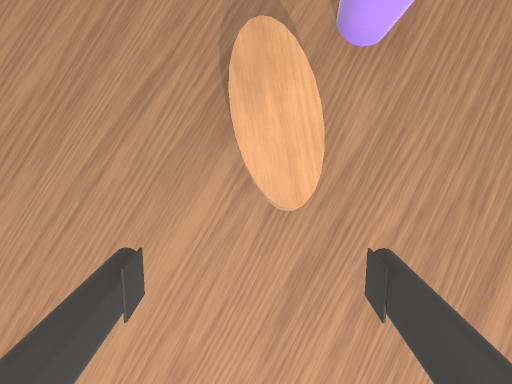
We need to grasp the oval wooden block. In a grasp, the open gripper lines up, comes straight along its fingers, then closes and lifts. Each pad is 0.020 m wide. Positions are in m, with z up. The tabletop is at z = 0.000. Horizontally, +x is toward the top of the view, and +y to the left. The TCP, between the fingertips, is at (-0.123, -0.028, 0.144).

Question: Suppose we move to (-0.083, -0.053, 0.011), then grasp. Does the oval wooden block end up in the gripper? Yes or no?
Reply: No
